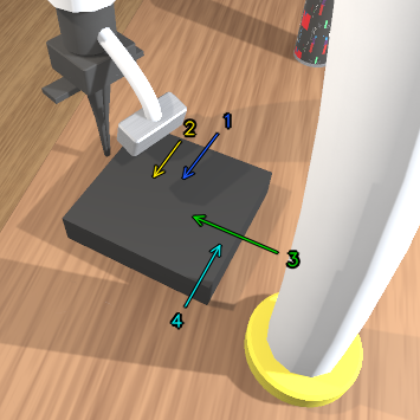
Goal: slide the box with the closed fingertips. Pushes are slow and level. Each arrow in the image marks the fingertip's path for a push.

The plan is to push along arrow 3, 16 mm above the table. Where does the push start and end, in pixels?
From [277, 252] to [194, 216]

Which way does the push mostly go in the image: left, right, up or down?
left

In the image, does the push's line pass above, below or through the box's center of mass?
Through it

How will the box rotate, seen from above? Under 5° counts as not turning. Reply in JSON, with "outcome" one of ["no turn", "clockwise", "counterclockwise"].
{"outcome": "no turn"}
